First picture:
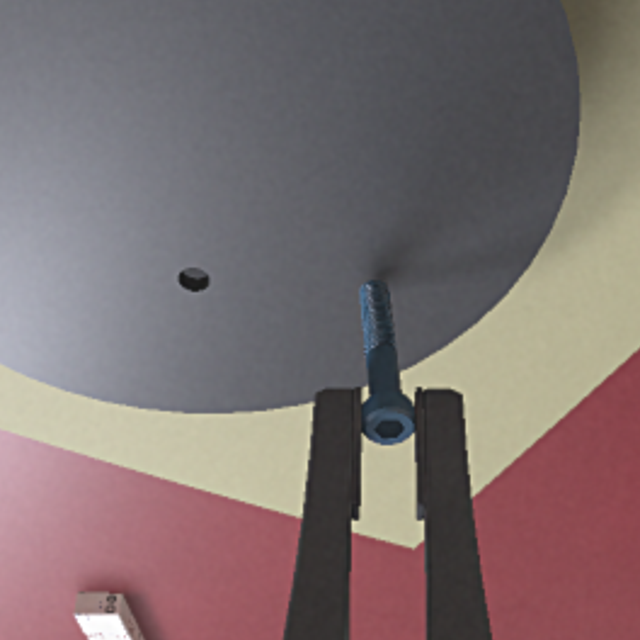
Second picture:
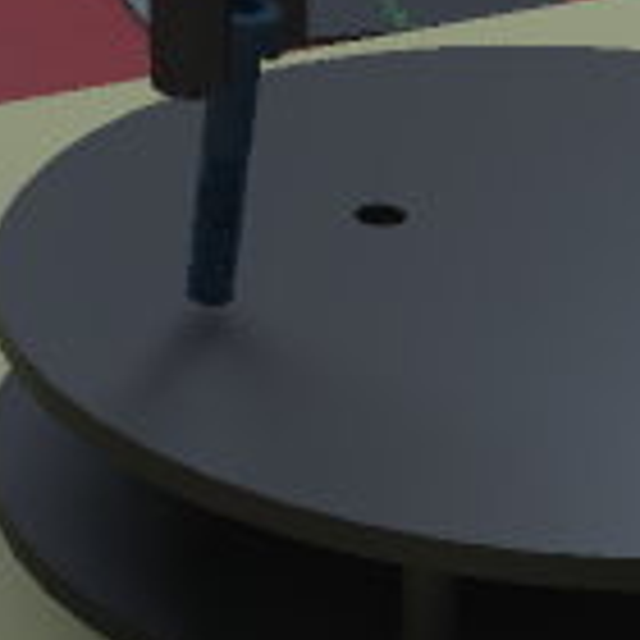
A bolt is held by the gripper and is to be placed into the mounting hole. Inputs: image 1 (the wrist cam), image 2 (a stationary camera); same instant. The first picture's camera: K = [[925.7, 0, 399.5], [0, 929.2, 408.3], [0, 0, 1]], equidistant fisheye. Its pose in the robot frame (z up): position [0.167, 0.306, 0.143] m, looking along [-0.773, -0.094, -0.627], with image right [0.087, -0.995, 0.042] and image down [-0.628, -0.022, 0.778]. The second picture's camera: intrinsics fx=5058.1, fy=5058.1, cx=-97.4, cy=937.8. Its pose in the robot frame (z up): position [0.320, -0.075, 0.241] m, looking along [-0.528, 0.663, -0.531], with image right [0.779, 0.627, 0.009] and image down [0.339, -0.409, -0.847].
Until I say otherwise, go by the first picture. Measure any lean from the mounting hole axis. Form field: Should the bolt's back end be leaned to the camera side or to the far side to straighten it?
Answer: The back end should be leaned 6° to the far side.
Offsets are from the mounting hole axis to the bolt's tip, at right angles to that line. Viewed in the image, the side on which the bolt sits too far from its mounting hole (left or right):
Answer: Right
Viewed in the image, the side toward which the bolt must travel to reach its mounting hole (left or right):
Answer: Left
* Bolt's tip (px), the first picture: (374, 290)
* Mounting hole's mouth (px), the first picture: (194, 279)
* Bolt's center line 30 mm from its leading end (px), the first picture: (388, 423)
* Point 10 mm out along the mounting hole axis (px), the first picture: (187, 323)
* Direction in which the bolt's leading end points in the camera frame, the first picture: [-0.09, -0.71, 0.69]
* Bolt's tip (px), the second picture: (210, 294)
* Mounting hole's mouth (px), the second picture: (380, 215)
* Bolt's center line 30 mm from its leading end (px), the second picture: (240, 16)
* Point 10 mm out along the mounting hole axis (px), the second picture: (385, 123)
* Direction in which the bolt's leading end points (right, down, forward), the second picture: [-0.06, 0.79, 0.60]
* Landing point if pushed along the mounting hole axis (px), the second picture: (209, 312)
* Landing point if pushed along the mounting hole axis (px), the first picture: (374, 282)
